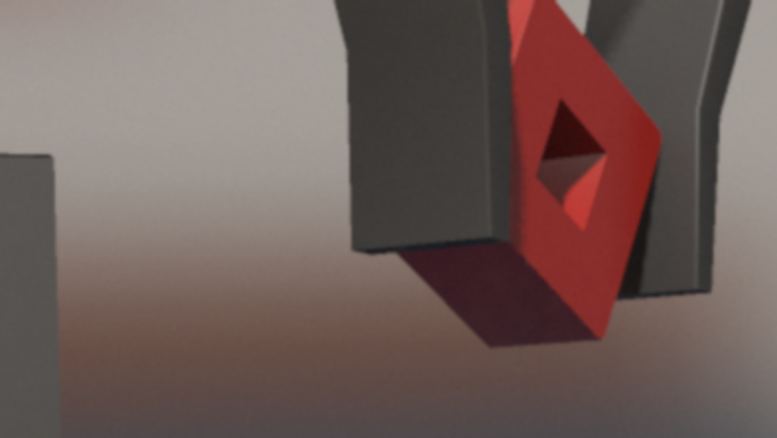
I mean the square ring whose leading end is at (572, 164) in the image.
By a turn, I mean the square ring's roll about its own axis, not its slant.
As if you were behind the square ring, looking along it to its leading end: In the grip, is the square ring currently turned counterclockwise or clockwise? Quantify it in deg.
Counterclockwise, 25°

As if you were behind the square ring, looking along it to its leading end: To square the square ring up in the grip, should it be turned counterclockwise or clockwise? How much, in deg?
Clockwise, 25°

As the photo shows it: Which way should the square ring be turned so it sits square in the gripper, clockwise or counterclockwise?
Counterclockwise

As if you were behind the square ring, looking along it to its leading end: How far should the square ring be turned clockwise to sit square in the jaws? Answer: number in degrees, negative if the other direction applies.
+25
